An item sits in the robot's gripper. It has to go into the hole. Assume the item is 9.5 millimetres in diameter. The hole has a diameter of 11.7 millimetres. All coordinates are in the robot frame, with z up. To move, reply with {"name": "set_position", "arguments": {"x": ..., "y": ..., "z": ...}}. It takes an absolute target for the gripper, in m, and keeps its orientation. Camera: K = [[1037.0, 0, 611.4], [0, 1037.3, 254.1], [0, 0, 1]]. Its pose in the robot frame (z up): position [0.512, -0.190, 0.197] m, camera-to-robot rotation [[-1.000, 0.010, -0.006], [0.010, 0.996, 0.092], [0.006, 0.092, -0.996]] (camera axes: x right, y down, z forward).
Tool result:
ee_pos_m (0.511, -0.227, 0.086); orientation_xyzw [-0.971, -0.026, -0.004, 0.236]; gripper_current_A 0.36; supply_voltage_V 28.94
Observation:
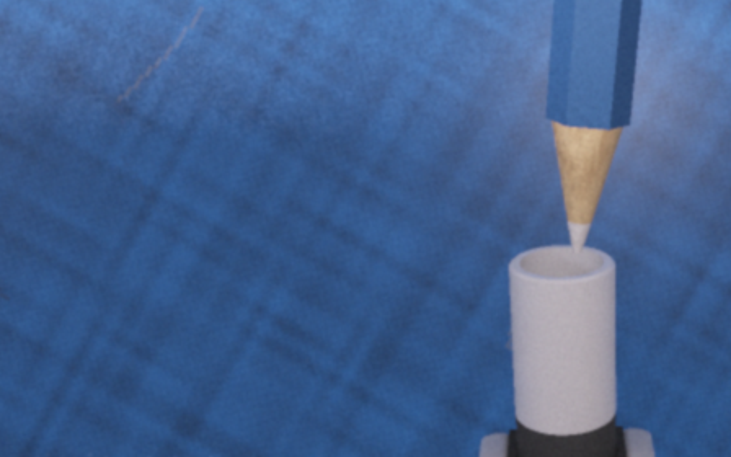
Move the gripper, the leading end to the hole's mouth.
{"name": "set_position", "arguments": {"x": 0.514, "y": -0.224, "z": 0.064}}
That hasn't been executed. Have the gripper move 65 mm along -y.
{"name": "set_position", "arguments": {"x": 0.511, "y": -0.292, "z": 0.086}}
